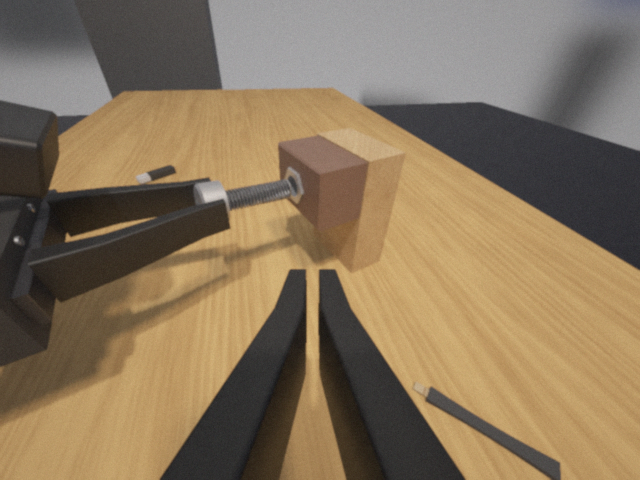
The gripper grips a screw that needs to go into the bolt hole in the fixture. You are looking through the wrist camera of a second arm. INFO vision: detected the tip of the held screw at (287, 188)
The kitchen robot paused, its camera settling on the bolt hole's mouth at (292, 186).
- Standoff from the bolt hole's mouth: 3 mm
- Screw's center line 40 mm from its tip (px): (239, 198)
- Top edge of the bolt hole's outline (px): (289, 175)
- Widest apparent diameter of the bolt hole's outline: 22 px
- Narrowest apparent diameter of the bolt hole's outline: 9 px
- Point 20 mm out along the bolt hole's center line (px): (269, 191)
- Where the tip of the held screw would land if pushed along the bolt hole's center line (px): (290, 187)
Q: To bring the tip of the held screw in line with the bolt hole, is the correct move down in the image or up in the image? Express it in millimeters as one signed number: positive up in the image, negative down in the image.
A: 1
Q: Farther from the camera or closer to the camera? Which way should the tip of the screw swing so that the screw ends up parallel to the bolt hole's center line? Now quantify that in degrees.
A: Closer, 4 deg
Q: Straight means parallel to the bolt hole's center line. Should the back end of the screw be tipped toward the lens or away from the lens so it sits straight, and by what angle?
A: Away from the lens, 4°
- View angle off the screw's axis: 63 deg
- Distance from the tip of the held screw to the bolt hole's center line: 4 mm
